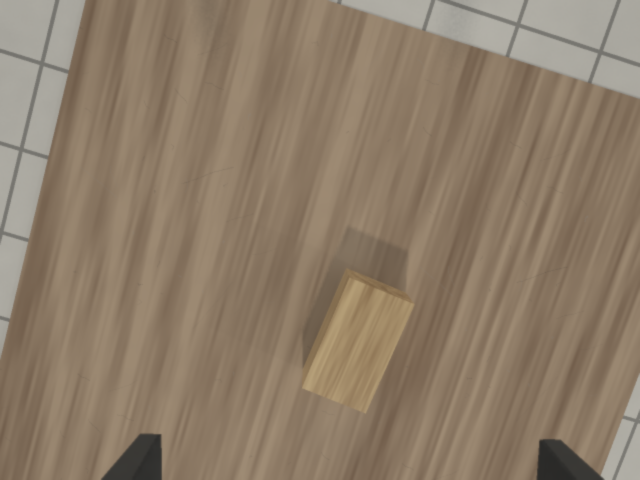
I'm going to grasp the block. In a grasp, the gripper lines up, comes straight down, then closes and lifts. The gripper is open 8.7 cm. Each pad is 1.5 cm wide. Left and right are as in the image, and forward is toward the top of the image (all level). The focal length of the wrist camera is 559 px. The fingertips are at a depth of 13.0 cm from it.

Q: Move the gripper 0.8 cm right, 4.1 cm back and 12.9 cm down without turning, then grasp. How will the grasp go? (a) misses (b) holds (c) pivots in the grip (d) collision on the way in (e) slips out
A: e
